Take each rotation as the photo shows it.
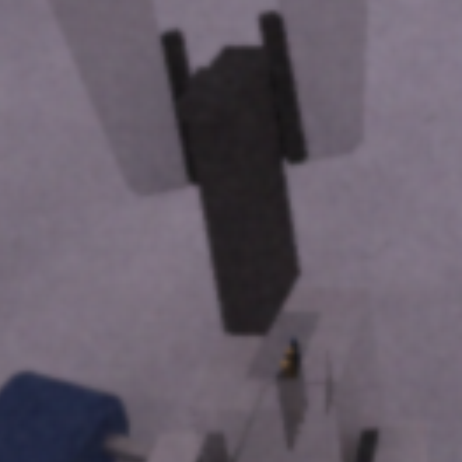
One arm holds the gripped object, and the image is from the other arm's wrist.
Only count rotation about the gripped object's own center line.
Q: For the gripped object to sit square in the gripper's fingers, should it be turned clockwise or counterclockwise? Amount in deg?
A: counterclockwise, 26.2°

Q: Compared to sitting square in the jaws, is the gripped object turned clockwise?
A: yes
